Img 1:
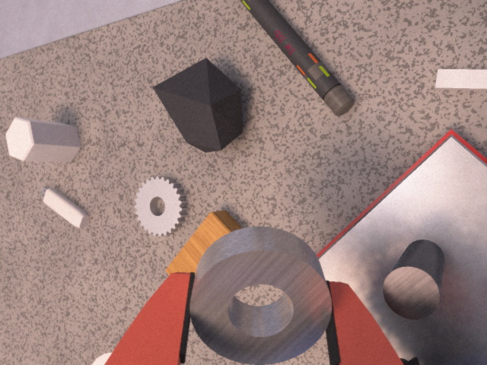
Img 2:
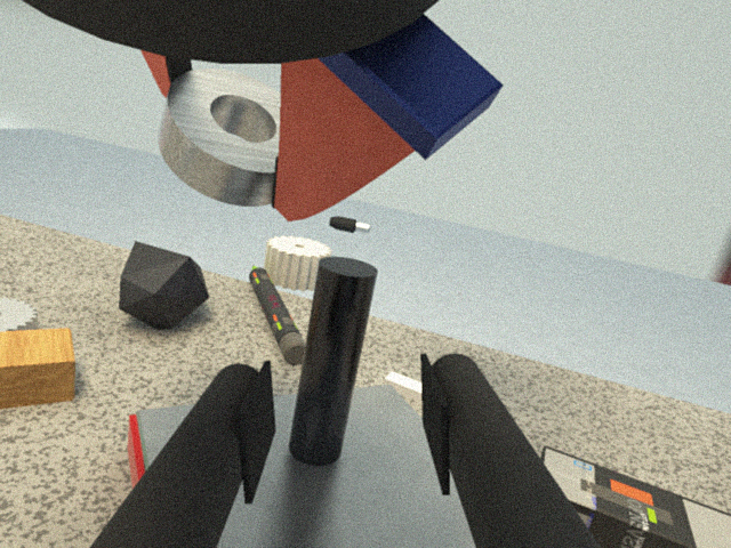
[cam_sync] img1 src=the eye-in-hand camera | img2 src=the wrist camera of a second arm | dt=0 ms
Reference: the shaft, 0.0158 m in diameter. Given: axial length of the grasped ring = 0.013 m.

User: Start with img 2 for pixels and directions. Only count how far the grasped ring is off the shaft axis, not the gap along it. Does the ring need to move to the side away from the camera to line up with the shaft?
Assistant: No
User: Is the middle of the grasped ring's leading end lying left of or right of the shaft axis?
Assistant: Left
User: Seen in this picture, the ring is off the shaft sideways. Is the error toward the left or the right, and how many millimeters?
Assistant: Toward the left, 35 mm
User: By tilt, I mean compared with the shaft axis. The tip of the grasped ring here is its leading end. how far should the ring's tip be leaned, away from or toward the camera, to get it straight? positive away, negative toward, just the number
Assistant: -32°
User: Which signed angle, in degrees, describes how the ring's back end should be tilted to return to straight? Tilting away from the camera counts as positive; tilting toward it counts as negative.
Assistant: +32°
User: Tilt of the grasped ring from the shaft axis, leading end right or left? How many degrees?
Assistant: 15° left
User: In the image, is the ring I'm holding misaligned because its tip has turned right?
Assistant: No
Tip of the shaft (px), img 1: (410, 293)
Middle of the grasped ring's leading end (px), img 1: (258, 282)
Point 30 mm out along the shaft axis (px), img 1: (397, 326)
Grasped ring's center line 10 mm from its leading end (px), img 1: (260, 304)
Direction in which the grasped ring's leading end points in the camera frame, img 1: [0.00, -0.38, 0.93]
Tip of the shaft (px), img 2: (348, 266)
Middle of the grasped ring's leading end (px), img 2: (230, 154)
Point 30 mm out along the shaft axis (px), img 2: (369, 151)
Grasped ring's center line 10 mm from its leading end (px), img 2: (241, 126)
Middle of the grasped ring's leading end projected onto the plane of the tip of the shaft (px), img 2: (222, 228)
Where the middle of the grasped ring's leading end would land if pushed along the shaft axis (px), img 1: (285, 267)
